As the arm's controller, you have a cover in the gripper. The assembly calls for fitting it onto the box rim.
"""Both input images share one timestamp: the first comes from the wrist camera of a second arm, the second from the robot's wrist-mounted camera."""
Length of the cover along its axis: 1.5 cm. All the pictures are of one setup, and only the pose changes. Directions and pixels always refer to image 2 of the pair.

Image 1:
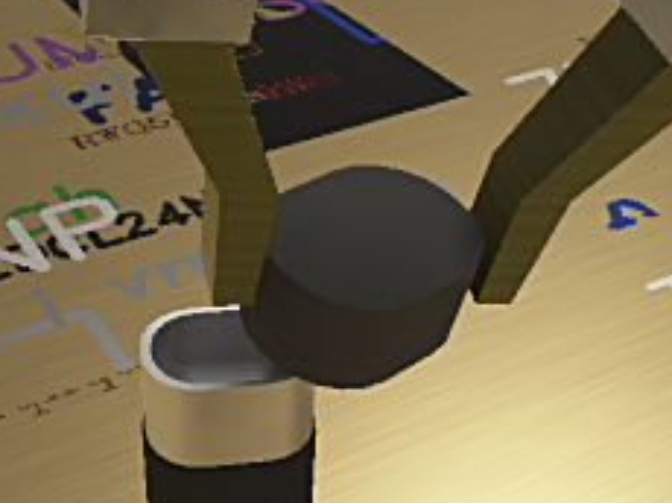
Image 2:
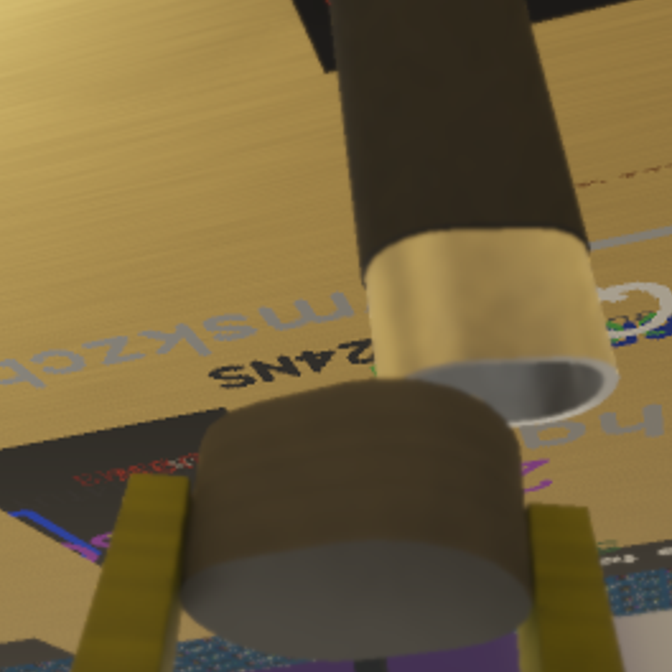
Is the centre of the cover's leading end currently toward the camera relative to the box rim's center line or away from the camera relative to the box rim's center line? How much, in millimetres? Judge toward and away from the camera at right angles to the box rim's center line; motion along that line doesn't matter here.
7 mm toward

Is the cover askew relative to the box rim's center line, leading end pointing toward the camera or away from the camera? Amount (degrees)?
9° away

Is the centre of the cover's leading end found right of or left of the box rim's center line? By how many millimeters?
15 mm left
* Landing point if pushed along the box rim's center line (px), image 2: [351, 388]

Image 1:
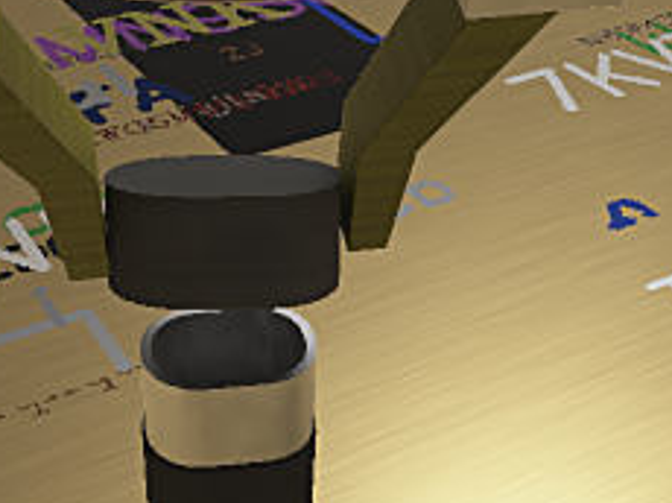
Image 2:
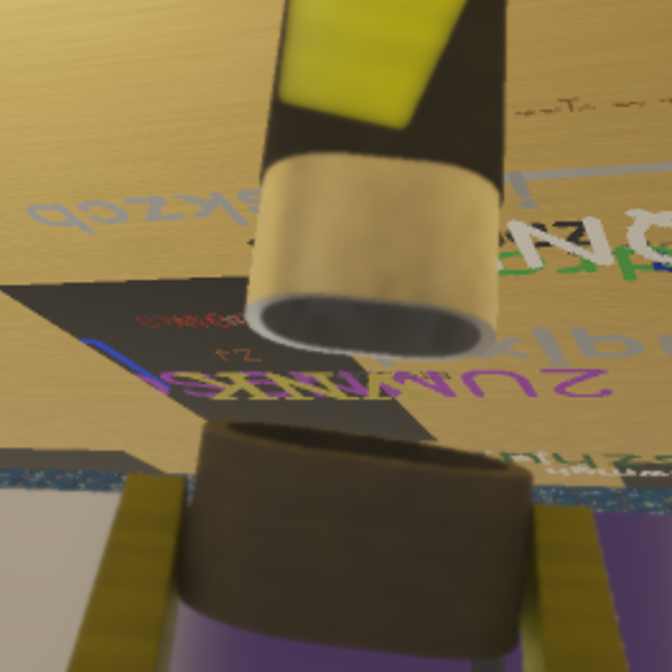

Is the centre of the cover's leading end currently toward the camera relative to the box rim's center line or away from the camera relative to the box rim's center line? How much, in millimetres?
0 mm

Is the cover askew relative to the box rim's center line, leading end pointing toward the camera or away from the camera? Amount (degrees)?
18° toward

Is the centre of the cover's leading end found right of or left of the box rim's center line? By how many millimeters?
1 mm right
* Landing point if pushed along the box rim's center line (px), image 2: [375, 330]

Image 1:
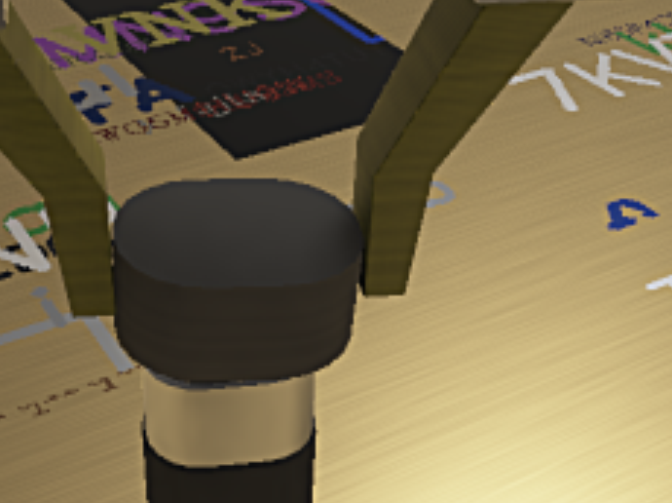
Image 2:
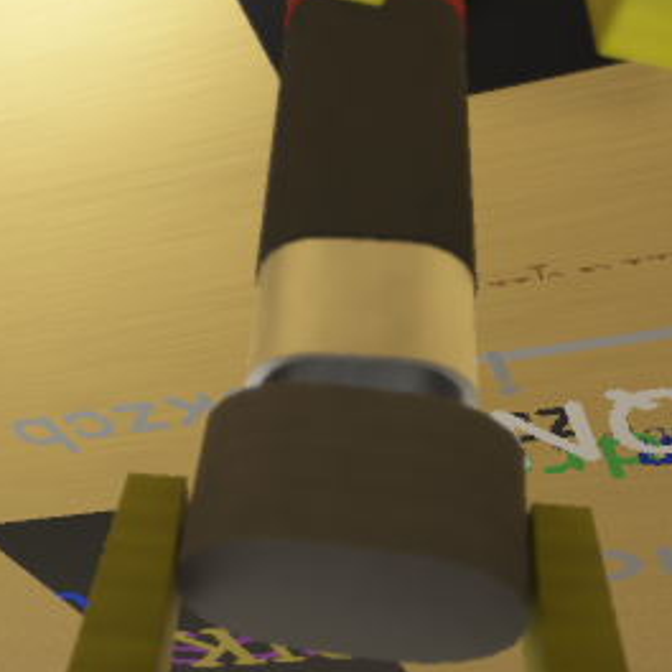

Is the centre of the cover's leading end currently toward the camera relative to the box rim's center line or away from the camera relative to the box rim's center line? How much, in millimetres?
7 mm toward

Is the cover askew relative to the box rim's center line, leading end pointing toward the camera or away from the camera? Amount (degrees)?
0°

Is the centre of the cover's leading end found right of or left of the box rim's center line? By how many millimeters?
0 mm
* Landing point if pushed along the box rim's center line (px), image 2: [365, 368]

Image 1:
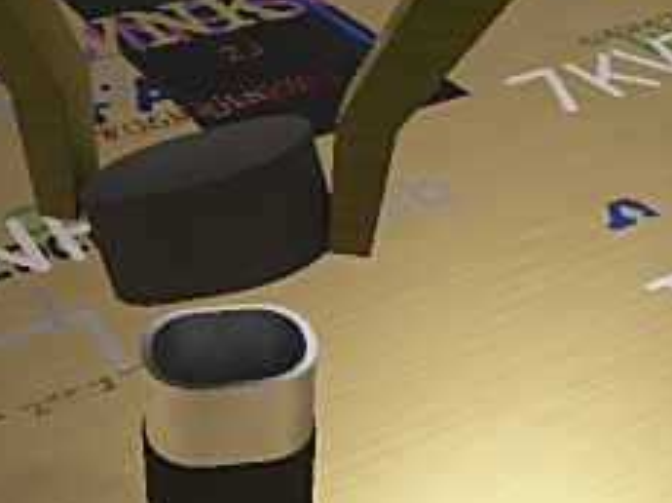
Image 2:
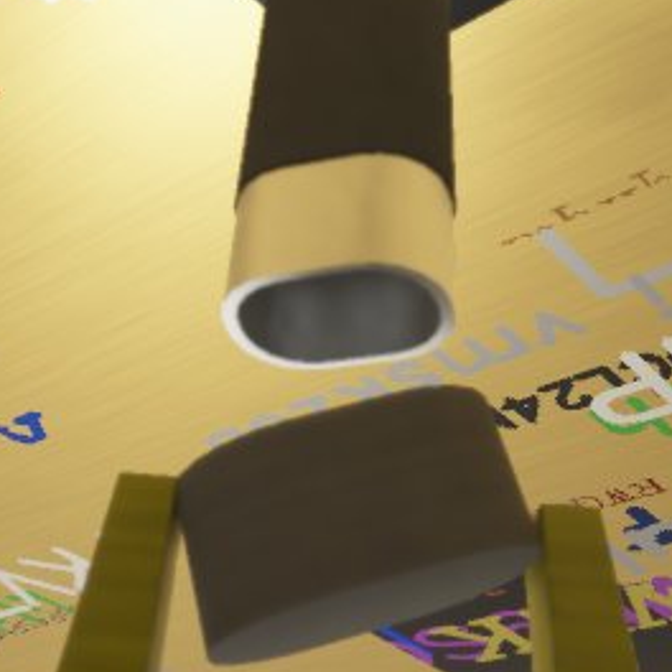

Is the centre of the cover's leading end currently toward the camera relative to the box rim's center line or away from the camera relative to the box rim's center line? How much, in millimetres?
1 mm toward

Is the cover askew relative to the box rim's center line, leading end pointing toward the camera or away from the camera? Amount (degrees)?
11° toward

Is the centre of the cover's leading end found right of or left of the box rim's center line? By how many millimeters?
0 mm
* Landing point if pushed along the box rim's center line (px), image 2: [339, 316]
